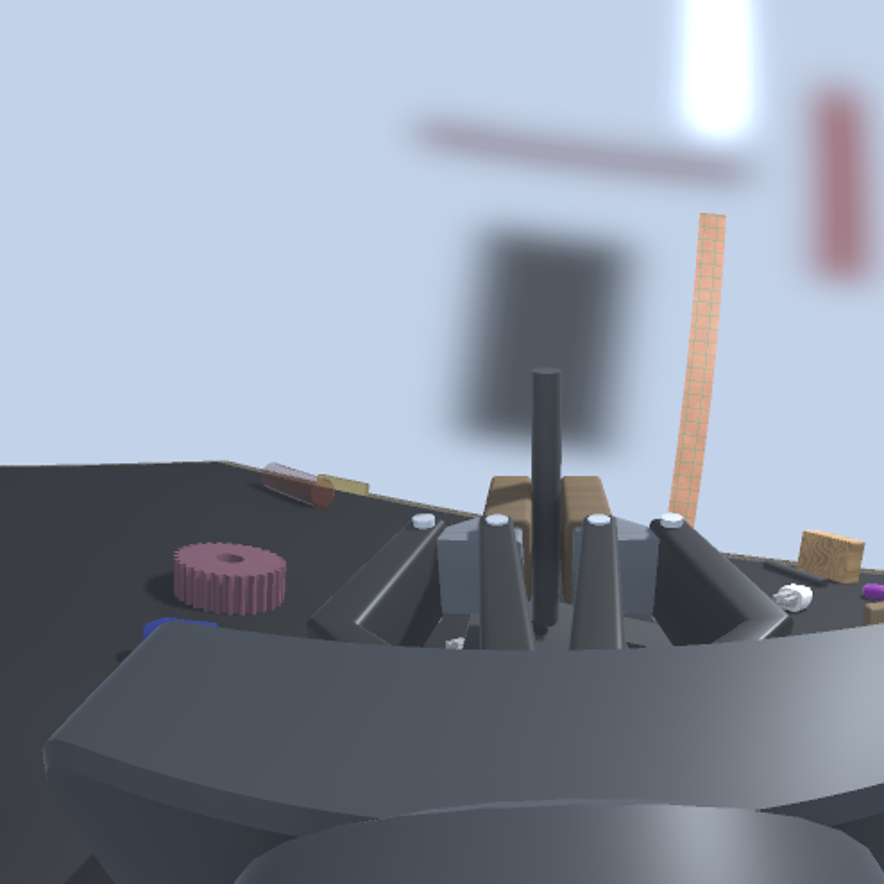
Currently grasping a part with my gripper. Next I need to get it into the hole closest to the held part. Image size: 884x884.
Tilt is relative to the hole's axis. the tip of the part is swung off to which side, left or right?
right
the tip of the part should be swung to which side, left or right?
left
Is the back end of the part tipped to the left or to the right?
left
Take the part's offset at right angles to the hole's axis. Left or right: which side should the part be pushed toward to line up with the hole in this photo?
left
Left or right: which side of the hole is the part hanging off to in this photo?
right
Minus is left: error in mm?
2.4 mm
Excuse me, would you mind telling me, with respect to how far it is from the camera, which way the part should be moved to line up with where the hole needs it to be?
Farther from the camera
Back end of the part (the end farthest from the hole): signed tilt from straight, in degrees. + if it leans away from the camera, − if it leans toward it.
-15°
